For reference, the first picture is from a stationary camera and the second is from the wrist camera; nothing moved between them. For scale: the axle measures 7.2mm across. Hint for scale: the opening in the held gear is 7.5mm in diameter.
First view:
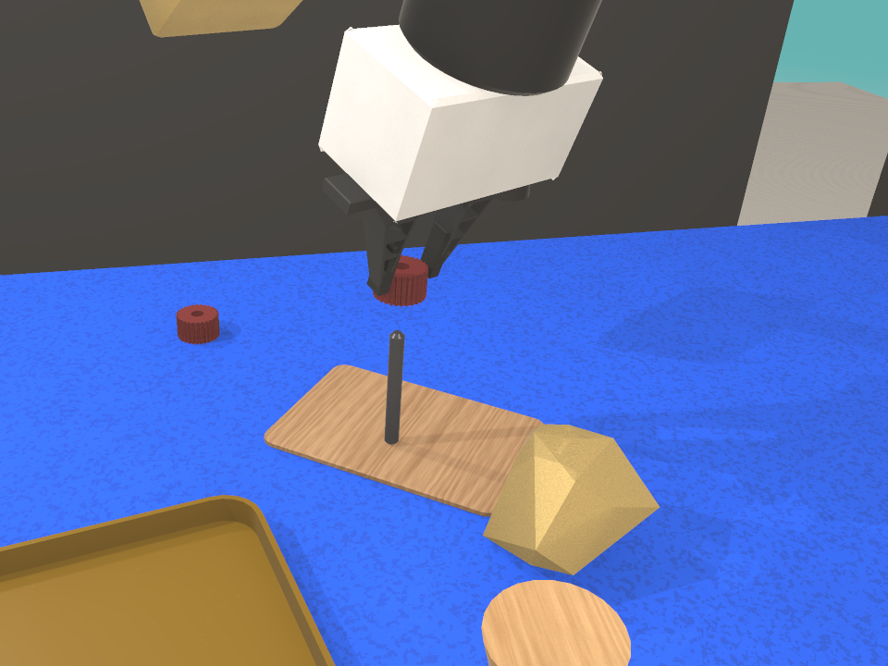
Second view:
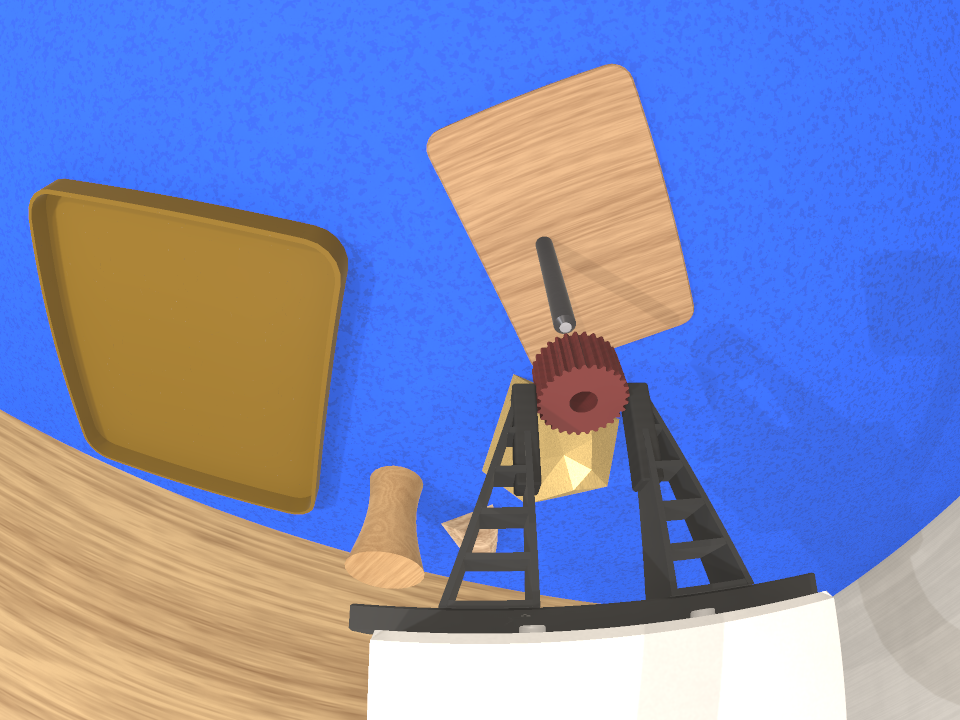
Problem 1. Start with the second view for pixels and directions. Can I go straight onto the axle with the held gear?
Yes. It's lined up and straight, so slide it straight on.

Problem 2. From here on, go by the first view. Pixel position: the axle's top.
(397, 332)

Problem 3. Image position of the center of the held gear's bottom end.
(399, 294)

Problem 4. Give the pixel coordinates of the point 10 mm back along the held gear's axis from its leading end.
(400, 274)

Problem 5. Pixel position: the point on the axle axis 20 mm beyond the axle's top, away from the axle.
(399, 294)

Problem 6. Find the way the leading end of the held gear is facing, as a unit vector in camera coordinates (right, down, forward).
[-0.08, 0.87, 0.48]

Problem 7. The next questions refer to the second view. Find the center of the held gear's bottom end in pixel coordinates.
(575, 367)

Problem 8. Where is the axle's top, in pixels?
(565, 327)

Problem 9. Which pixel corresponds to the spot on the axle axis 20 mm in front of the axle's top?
(575, 367)

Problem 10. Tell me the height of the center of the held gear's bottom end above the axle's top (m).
0.0198 m

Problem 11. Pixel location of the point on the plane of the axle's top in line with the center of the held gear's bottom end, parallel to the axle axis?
(565, 327)

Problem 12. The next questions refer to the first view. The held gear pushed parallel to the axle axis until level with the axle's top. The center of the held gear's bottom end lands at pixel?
(397, 332)
